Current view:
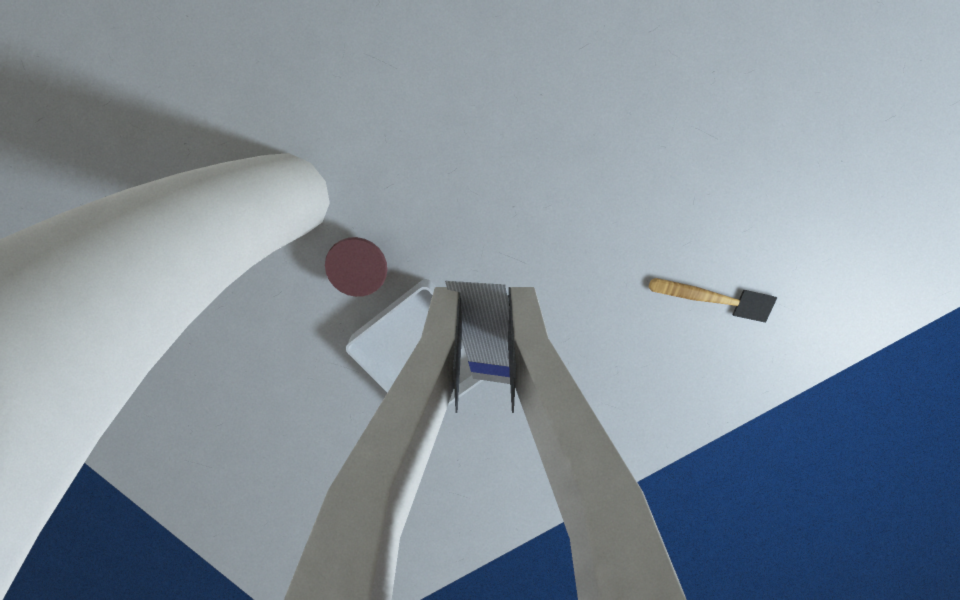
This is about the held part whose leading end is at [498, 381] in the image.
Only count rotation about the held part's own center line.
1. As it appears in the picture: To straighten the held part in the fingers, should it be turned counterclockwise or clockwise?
Counterclockwise
